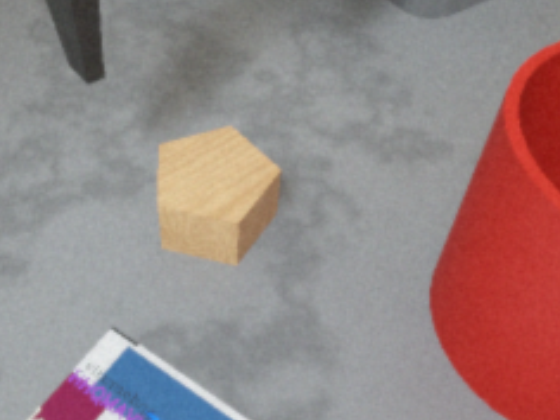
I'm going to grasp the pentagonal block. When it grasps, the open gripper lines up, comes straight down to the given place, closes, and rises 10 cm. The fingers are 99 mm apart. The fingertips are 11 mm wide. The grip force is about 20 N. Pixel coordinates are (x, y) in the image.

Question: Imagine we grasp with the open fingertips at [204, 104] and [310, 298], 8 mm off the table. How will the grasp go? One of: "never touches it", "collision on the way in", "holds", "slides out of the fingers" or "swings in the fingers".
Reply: holds
